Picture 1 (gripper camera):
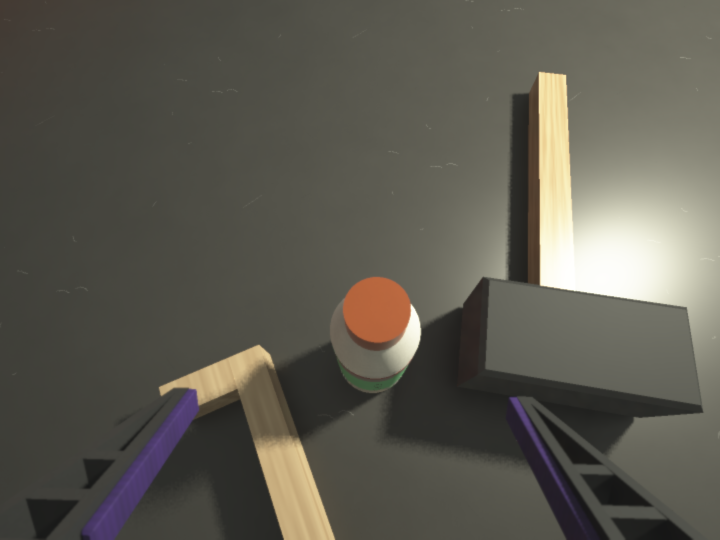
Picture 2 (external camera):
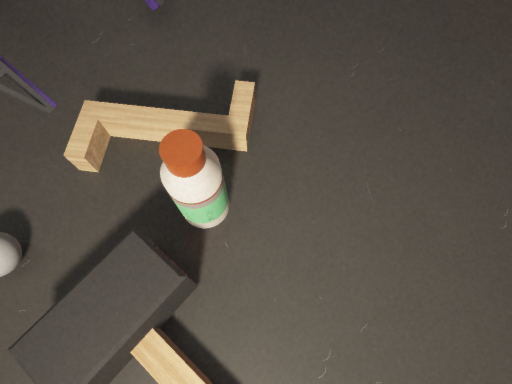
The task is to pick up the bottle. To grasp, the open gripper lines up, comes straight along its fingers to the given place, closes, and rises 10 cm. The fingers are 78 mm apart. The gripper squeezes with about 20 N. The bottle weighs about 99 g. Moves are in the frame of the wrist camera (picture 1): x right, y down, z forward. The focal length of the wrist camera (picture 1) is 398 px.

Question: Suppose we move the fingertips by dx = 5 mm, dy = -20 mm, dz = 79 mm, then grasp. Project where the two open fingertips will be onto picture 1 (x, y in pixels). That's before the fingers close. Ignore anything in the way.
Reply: (280, 297) and (453, 301)

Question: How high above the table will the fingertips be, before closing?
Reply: 94 mm

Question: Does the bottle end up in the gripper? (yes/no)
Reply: yes
